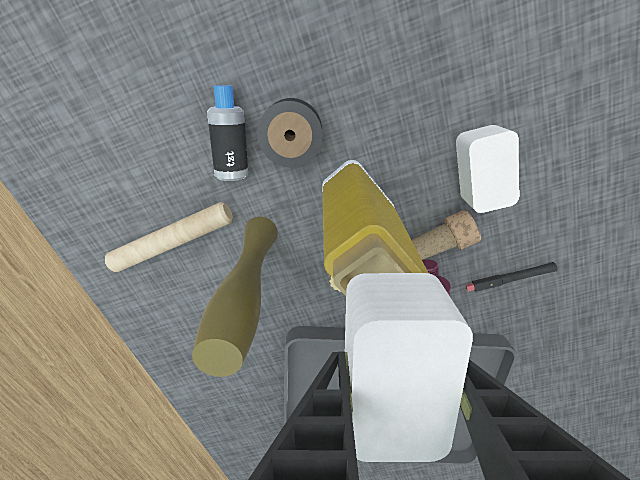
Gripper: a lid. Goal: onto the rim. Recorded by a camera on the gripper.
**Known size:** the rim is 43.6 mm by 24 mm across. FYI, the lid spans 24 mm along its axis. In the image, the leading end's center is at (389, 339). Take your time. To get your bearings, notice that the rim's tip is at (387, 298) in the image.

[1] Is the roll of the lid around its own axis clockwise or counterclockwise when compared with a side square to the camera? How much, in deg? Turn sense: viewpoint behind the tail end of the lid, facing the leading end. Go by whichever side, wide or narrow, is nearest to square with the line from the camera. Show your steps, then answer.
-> Across its leading end, its midline runs from (344, 339) to (433, 339)
Square to the camera, that would run from (346, 350) to (433, 328)
So it's rolled about 17° clockwise
Answer: 17° clockwise

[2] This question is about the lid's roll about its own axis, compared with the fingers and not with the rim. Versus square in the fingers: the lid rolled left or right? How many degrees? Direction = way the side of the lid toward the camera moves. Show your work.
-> Across its leading end, its midline runs from (344, 339) to (433, 339)
Square in the fingers, that would run from (344, 339) to (433, 339)
So it's rolled about 0°
Answer: 0°

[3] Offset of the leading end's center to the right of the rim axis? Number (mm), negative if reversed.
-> -3.3

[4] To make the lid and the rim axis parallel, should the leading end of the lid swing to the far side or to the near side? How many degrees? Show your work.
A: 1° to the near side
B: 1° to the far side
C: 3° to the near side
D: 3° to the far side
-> If it were straight, the lid would be seen about 42° from end-on
It's seen about 39° from end-on
Its tail end leans 42 - 39 = 3° to the near side, so its leading end points to the far side
Answer: C

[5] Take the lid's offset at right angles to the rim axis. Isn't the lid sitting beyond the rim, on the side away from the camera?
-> No

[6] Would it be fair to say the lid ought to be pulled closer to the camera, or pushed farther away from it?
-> pushed

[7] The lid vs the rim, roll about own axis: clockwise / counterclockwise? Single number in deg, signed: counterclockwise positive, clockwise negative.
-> -41

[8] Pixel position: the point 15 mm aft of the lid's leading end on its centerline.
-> (399, 373)

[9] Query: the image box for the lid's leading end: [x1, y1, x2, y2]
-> [343, 272, 443, 396]

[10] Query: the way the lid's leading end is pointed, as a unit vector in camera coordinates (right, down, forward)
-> [0.00, -0.39, 0.92]

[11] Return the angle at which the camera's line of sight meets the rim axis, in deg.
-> 36

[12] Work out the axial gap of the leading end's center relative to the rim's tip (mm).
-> 31.0

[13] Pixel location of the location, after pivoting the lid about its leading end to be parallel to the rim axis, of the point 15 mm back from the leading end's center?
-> (398, 375)
